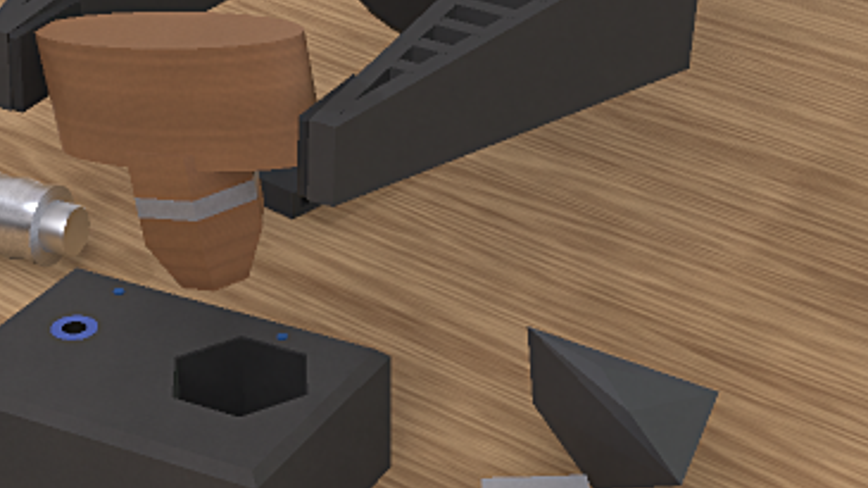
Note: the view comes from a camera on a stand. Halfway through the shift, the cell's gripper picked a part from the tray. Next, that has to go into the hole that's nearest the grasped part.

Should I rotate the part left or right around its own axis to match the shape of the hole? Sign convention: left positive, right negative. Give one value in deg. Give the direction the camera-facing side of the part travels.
0
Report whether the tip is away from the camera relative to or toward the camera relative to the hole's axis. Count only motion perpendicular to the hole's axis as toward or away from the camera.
toward
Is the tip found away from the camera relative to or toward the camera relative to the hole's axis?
toward
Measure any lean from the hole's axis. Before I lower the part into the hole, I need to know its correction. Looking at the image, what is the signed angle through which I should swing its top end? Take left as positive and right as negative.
-8°
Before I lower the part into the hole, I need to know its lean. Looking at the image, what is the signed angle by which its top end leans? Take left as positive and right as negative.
8°
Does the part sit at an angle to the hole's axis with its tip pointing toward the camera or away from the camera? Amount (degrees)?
toward, 6°
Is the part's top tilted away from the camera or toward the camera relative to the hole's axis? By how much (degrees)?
away, 6°
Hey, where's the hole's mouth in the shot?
(240, 375)
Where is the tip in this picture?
(216, 275)
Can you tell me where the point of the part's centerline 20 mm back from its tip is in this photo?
(193, 163)
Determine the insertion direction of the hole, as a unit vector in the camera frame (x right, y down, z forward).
[0.00, 0.85, 0.52]
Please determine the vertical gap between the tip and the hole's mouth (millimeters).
23.0 mm
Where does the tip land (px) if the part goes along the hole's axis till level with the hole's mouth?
(221, 393)
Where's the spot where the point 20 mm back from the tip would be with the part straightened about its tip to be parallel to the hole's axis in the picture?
(210, 166)
